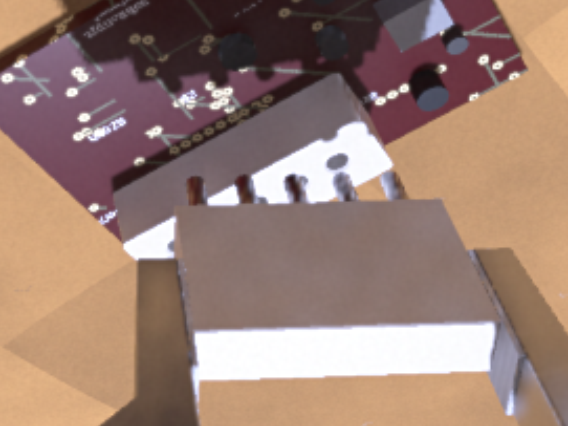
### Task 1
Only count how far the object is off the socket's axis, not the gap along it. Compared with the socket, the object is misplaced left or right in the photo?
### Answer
Right

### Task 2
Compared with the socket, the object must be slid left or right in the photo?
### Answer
Left

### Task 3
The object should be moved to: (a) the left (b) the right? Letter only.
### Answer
a

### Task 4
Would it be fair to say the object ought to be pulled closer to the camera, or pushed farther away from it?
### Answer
pushed

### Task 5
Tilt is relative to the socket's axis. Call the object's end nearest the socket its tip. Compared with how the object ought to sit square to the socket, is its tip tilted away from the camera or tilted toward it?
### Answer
Away from the camera

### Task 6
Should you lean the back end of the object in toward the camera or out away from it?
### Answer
away

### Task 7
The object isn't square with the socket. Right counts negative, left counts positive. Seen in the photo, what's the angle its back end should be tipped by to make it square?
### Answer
-3°

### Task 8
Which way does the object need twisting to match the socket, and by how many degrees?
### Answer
Counterclockwise, 33°
